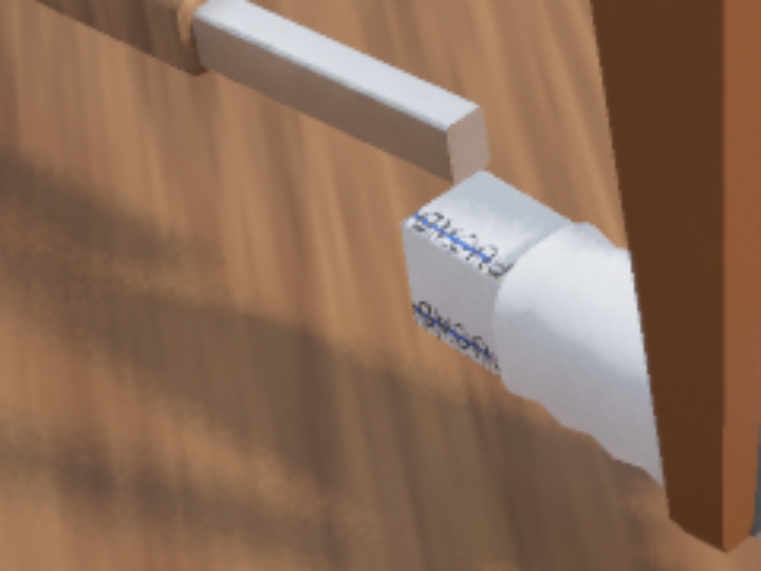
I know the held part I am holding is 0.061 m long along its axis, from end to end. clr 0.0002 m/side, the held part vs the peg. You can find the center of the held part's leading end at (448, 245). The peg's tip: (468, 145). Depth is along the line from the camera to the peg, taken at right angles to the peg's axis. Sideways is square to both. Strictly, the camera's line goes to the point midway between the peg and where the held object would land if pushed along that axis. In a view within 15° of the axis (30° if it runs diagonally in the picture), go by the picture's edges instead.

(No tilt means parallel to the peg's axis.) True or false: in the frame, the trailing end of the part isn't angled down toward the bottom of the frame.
False
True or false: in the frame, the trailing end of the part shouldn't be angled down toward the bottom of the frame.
True
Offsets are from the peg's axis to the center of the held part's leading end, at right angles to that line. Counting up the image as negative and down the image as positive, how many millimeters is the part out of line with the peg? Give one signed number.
+8.2 mm
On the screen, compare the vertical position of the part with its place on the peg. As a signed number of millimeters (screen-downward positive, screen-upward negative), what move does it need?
-8.2 mm
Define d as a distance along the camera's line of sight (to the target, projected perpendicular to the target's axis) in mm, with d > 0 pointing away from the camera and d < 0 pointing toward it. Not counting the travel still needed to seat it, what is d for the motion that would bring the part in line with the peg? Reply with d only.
2.4
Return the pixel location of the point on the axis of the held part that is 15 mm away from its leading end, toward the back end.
(572, 321)
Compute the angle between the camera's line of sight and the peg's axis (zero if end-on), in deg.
51
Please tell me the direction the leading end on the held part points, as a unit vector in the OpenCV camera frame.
[-0.66, -0.30, 0.68]
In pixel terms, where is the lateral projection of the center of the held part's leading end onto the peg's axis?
(506, 163)
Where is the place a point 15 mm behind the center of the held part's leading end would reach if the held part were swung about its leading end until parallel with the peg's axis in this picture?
(578, 309)
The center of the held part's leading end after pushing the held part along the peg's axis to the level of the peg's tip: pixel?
(410, 227)
